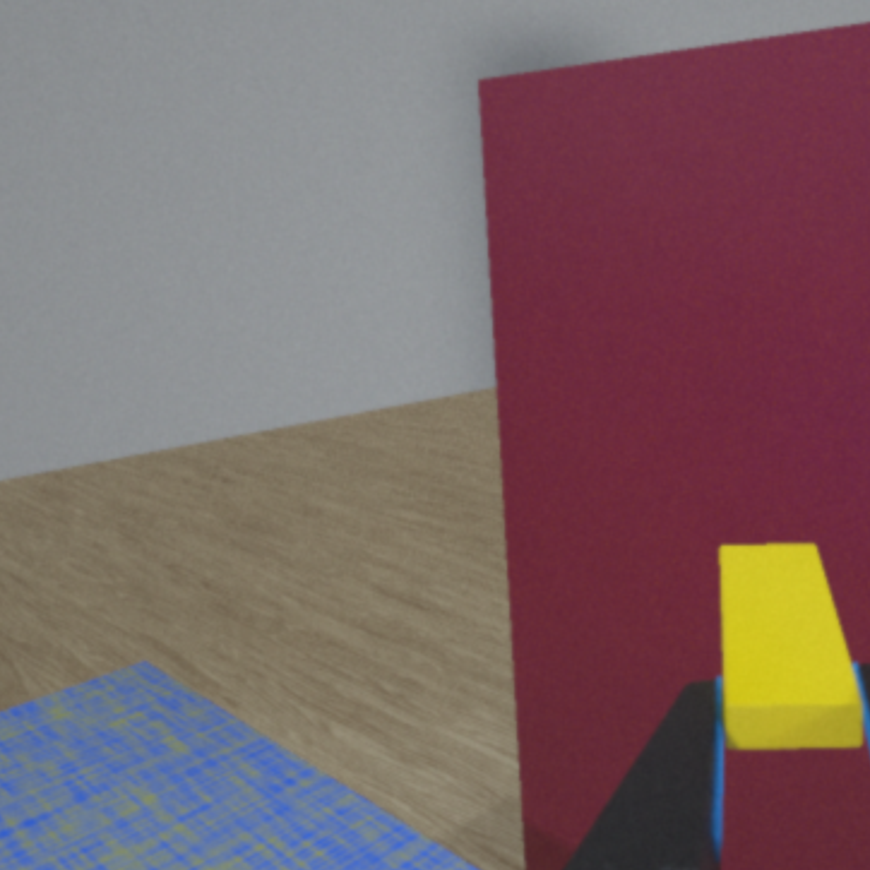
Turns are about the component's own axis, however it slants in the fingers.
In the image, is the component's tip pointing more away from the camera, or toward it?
Away

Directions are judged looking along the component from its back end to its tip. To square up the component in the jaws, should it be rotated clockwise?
No
